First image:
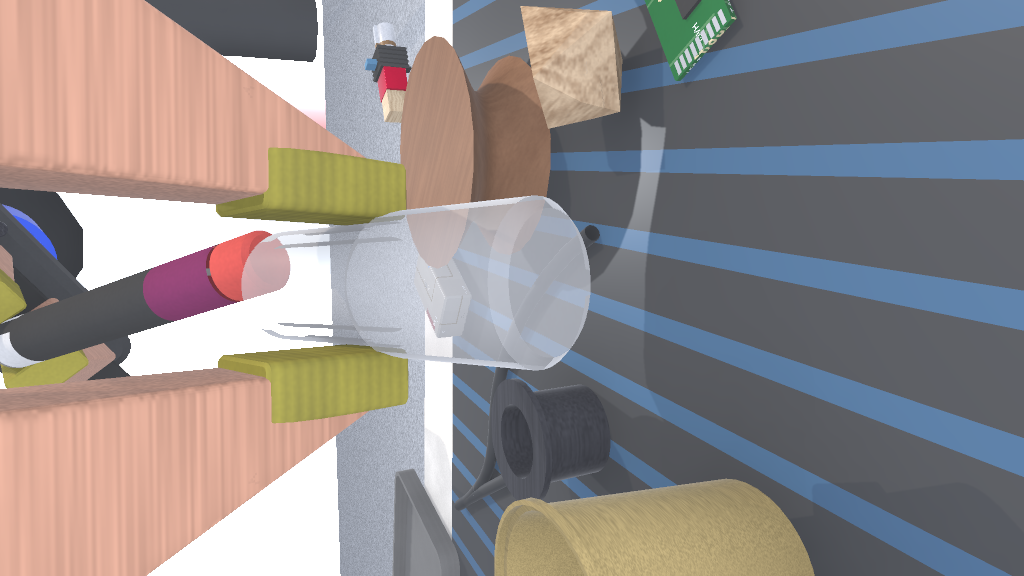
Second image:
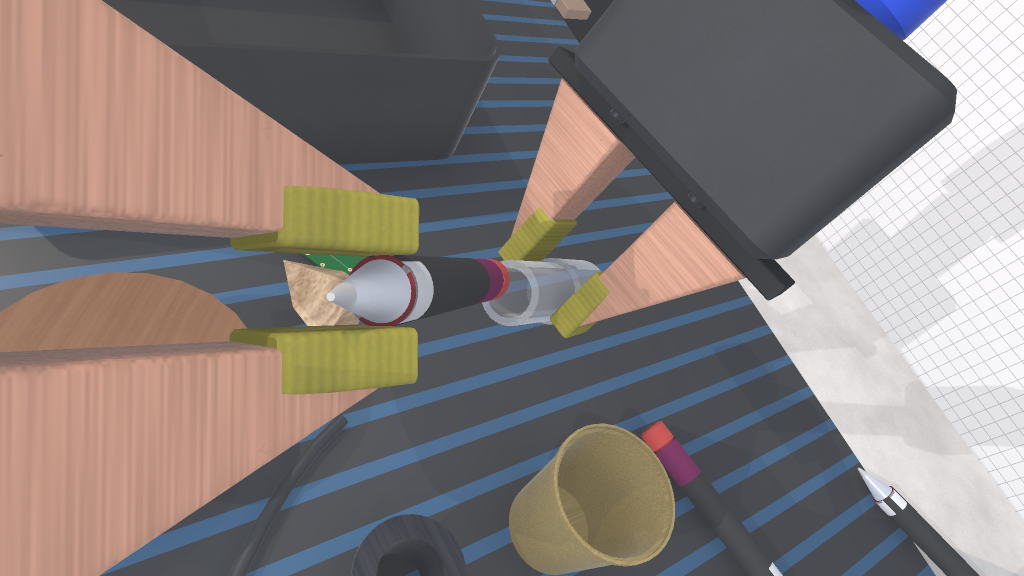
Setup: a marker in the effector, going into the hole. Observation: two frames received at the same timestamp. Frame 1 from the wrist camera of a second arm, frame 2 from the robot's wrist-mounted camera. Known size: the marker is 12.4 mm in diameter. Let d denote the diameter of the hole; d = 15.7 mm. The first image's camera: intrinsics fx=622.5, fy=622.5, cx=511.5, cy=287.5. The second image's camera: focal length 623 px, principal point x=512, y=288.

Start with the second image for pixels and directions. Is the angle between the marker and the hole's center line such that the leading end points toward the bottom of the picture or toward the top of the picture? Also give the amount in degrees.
Up, 2 deg
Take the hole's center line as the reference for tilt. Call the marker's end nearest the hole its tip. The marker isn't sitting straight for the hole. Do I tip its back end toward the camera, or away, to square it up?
Away
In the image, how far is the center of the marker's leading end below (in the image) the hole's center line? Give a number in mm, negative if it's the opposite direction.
-4
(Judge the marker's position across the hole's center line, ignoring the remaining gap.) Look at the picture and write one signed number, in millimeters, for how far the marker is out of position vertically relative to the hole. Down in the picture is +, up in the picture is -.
-4 mm
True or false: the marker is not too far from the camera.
False
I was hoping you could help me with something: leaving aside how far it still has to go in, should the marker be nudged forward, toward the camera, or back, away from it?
forward
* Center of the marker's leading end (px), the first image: x=270, y=259
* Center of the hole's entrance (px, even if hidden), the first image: x=292, y=285
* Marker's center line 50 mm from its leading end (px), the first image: x=109, y=312
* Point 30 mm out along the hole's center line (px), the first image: x=211, y=286
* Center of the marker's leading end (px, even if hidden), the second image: x=490, y=279
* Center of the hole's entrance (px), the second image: x=508, y=293
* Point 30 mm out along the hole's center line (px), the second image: x=455, y=295
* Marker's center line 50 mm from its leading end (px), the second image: x=443, y=284
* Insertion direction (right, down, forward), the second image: [0.47, -0.01, 0.88]
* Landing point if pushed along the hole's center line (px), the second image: x=500, y=279
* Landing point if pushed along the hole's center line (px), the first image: x=289, y=258
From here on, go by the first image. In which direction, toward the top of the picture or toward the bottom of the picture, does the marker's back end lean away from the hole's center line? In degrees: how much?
Down, 12 deg
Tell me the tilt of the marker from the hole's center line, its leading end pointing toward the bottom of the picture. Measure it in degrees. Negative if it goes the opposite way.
-12
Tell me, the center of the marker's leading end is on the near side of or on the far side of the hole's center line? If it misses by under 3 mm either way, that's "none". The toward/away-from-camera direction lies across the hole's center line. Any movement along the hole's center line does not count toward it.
none
